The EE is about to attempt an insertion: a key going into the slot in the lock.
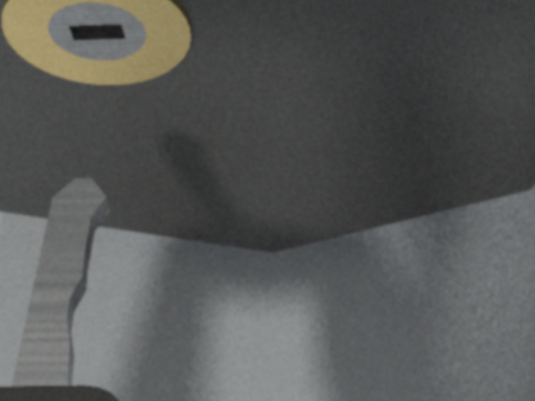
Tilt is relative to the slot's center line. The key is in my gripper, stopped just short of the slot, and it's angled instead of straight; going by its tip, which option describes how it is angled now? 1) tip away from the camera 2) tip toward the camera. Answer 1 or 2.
1

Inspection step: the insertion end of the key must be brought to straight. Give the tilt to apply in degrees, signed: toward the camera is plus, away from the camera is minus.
10°

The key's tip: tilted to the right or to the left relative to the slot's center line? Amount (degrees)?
Right, 4 deg

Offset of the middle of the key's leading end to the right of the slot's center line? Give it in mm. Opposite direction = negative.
0.5
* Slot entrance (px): (97, 32)
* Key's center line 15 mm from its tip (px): (65, 286)
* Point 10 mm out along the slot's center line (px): (90, 96)
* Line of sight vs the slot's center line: 53 deg
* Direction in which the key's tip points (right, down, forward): [-0.03, -0.74, 0.67]
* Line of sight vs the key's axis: 50 deg
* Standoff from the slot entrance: 23.2 mm
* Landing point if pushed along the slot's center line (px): (101, 29)
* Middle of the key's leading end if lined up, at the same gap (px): (80, 187)
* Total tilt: 11 deg
